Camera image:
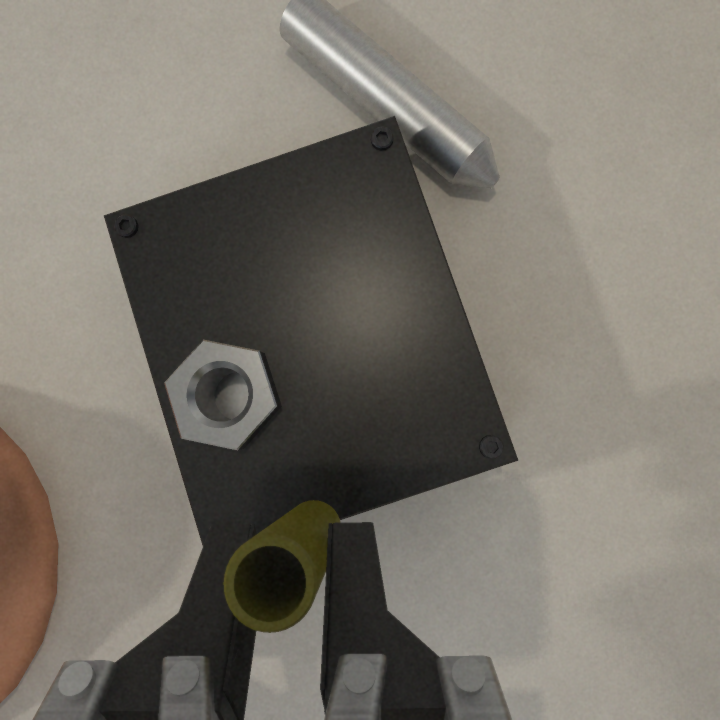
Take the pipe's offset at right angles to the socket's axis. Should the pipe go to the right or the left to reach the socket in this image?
The left

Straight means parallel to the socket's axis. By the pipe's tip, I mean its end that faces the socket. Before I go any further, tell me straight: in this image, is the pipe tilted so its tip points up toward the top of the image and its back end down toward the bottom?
No

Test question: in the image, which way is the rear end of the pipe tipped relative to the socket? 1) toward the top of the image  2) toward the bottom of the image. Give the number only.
1

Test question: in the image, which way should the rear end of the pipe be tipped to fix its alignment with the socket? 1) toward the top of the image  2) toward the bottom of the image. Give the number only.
2

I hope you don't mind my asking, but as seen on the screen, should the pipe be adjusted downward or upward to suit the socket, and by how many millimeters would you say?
Upward, 32.0 mm

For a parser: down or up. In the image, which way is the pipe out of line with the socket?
down

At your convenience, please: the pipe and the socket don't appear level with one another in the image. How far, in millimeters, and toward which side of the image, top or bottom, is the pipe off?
Toward the bottom, 32.0 mm
